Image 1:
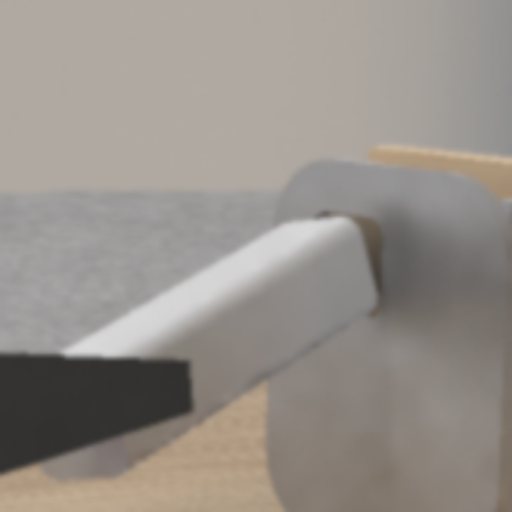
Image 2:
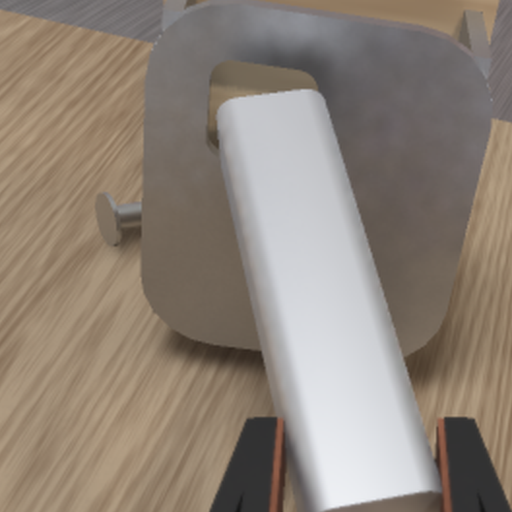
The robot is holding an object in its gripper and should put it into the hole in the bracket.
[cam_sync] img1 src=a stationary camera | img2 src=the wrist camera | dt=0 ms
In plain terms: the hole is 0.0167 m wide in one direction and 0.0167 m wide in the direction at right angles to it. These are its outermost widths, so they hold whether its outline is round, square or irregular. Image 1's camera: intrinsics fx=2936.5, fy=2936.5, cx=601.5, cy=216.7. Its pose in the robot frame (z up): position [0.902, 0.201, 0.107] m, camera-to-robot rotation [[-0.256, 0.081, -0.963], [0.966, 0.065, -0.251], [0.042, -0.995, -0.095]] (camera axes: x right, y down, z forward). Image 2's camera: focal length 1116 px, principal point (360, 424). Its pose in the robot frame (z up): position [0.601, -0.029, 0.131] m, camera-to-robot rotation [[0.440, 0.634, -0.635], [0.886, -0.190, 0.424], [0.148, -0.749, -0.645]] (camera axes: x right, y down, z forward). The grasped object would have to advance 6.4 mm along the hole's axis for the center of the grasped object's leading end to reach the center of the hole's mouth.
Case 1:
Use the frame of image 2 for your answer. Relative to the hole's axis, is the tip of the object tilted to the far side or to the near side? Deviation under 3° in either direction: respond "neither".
near side
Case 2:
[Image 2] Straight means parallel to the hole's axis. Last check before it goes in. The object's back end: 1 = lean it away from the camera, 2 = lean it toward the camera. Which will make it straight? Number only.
2
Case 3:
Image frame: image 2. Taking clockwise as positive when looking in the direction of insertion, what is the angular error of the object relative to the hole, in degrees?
-8.5°
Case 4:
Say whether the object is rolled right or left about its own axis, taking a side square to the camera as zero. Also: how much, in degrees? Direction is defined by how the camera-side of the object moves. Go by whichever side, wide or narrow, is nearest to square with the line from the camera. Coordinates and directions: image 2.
9.1° right
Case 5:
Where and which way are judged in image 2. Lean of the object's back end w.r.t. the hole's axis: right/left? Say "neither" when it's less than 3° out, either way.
right
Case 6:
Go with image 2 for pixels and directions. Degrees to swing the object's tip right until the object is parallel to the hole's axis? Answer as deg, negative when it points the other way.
16.1
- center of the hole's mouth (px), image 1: (346, 265)
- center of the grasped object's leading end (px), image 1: (326, 268)
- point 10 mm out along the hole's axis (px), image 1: (300, 268)
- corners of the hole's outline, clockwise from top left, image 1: (312, 209), (383, 219), (379, 322), (309, 310)
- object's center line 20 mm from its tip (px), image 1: (260, 309)
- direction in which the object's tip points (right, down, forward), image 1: [0.43, -0.30, 0.85]
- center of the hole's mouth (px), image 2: (261, 116)
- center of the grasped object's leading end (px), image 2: (272, 136)
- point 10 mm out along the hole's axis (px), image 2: (256, 145)
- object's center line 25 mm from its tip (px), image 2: (303, 257)
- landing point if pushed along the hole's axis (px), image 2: (275, 117)
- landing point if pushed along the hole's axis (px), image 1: (355, 266)
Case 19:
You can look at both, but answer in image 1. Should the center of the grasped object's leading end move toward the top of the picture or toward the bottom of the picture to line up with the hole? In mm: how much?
0 mm
